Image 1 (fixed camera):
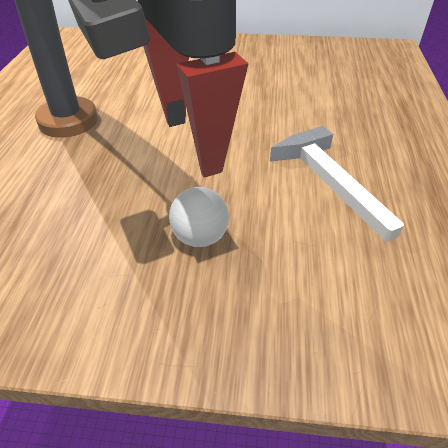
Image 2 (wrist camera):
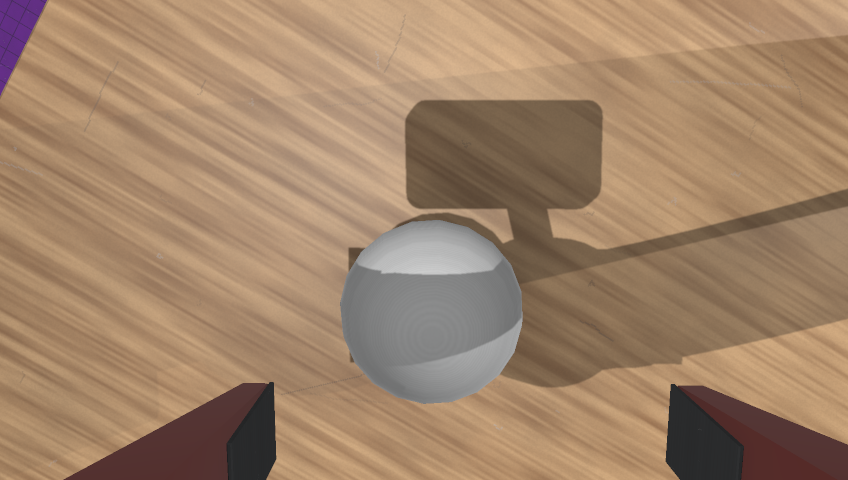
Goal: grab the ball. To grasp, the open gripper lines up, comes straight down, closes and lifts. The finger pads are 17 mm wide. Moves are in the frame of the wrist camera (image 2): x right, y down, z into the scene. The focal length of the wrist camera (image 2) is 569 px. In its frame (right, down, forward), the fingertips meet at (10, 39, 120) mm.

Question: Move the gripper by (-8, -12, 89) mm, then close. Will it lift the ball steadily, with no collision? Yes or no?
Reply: Yes

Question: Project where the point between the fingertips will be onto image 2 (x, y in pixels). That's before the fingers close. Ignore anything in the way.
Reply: (430, 311)
